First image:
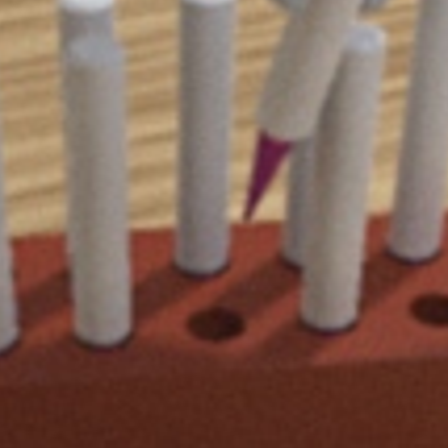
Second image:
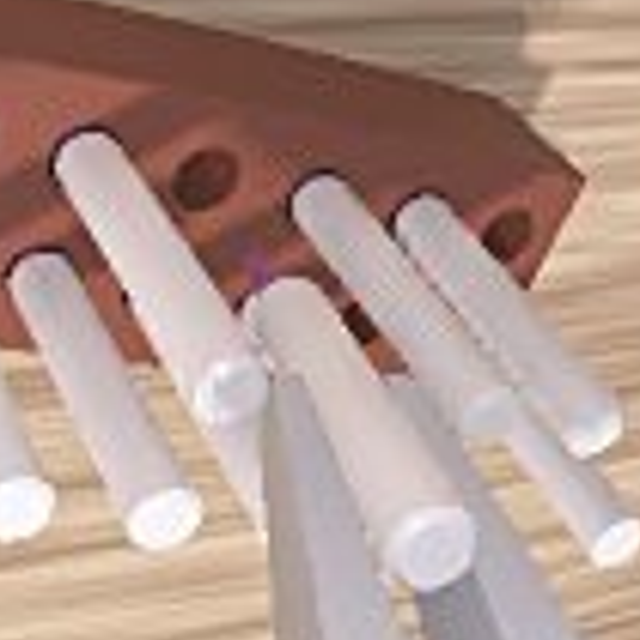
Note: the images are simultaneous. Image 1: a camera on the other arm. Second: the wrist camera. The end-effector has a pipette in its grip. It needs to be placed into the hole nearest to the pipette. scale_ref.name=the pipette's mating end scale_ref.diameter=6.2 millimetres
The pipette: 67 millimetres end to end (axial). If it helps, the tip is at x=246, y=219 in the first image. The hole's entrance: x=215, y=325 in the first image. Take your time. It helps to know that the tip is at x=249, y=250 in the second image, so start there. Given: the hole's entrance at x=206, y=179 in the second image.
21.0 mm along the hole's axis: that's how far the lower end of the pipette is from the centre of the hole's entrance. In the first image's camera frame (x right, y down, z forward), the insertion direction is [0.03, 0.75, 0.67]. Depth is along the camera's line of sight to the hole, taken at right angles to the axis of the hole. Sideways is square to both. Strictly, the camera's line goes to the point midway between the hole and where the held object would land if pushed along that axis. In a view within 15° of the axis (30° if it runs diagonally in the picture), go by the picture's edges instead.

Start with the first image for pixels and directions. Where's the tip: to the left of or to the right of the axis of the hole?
Right
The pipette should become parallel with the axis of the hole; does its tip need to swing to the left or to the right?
Right
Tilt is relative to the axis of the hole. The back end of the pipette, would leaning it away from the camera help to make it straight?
Yes
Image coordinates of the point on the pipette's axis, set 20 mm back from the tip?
x=285, y=111
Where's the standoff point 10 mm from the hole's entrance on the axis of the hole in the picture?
x=217, y=274
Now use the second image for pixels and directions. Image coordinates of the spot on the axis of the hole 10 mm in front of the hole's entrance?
x=235, y=218
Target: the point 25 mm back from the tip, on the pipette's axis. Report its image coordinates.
x=305, y=338
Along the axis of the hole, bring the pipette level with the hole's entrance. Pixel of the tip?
x=185, y=165
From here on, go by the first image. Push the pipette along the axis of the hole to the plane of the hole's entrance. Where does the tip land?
x=241, y=329
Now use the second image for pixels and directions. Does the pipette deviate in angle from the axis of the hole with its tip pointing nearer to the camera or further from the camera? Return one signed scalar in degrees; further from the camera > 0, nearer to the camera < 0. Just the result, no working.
15.1
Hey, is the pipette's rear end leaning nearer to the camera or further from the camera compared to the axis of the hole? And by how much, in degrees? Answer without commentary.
Nearer, 15.1°
